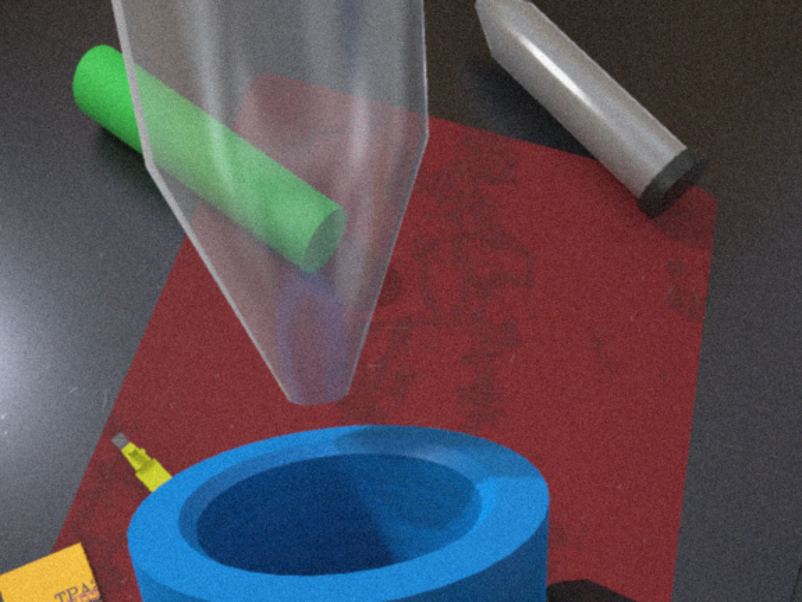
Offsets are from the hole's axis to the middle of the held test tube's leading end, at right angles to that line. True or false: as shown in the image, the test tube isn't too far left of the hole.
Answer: False
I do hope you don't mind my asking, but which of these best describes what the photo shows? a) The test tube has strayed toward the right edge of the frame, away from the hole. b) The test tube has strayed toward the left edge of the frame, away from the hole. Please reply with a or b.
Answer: b
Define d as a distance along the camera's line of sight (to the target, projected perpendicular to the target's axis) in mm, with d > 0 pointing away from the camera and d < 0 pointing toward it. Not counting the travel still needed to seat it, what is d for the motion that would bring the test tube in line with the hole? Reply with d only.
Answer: -14.2
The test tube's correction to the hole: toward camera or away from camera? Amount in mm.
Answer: Toward camera, 14.2 mm.
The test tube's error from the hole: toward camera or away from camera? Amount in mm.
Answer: Away from camera, 14.2 mm.
